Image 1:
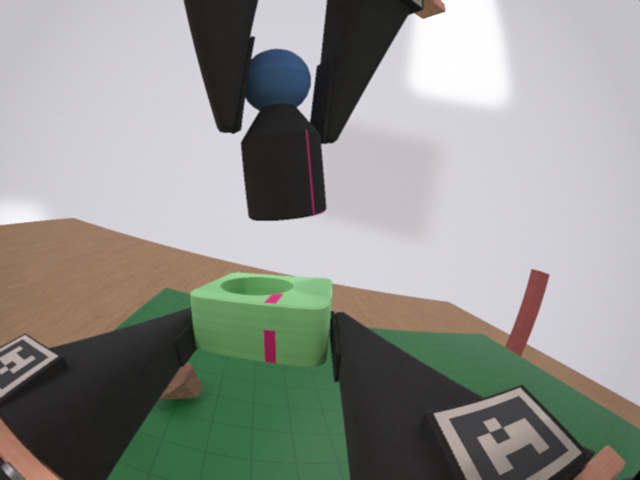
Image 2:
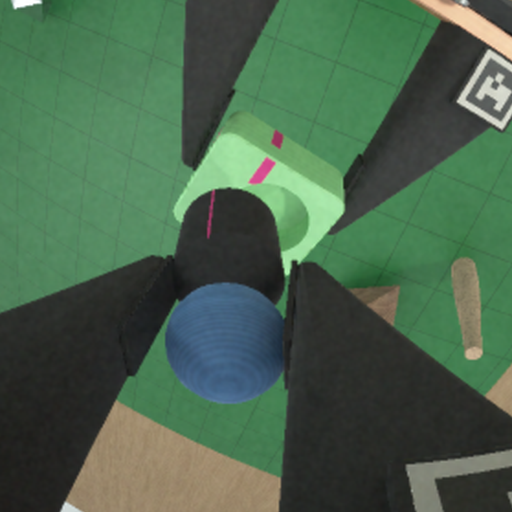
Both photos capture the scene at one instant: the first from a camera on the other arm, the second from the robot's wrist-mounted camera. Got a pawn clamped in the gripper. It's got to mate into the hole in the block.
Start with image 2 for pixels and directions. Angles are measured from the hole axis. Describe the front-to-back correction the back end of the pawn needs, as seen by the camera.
Leaning away from the camera

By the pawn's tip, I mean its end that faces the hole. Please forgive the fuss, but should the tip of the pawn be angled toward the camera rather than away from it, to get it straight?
Yes

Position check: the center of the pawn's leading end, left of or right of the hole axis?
left

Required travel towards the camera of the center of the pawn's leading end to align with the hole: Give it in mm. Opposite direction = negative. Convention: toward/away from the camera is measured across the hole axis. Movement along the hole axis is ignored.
-9.4
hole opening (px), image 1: [256, 284]
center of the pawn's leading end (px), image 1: [287, 213]
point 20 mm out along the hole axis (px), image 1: [257, 217]
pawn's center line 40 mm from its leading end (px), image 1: [274, 65]
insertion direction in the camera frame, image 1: [-0.03, 1.00, 0.05]
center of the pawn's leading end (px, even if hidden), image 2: [229, 230]
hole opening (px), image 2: [267, 220]
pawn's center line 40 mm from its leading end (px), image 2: [227, 366]
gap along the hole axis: 21.0 mm
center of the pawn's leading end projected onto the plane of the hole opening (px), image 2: [245, 181]
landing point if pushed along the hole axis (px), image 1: [286, 293]

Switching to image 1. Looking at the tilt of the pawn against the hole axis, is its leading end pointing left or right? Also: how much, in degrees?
right, 8°

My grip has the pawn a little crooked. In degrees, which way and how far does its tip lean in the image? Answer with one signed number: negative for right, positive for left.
-8°
